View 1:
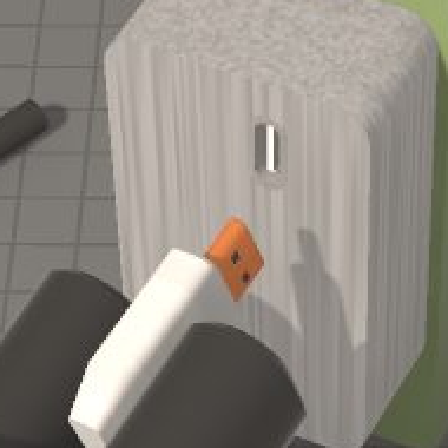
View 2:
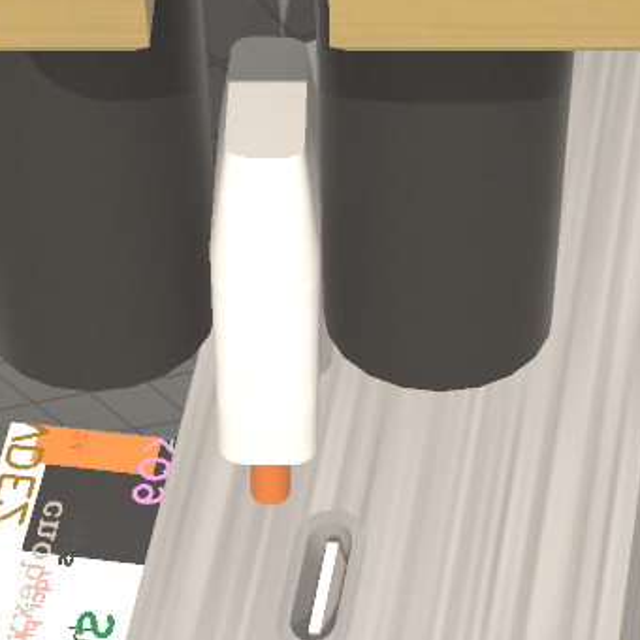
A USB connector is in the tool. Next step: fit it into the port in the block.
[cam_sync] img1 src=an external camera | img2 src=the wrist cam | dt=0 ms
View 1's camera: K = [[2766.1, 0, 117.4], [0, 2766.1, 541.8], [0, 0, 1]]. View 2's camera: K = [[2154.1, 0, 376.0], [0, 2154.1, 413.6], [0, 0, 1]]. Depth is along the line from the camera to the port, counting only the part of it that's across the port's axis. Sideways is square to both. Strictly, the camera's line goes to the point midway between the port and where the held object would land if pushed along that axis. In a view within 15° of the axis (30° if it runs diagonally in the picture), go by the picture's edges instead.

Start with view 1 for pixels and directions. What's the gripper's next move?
Tilt the USB connector's back end 16 degrees to the near side, pivoting on its tip. Turn it 11 degrees clockwise, as seen from its back end. Move the USB connector 4 mm left and 2 mm to the near side. Then push it straight in.
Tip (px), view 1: (248, 240)
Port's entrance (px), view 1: (267, 153)
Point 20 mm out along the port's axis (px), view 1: (182, 273)
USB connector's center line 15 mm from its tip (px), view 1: (171, 346)
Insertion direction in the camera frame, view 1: [0.48, -0.71, 0.52]
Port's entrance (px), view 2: (321, 581)
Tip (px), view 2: (272, 458)
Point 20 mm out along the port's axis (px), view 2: (264, 429)
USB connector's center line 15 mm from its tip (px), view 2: (269, 287)
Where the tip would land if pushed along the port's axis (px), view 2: (298, 527)
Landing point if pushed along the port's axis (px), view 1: (287, 184)
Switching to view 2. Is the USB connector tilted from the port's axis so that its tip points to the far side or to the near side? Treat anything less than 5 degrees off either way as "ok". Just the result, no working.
Near side
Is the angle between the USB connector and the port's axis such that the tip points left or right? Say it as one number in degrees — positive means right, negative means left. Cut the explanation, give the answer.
-13
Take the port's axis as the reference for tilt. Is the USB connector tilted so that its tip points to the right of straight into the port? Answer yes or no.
no
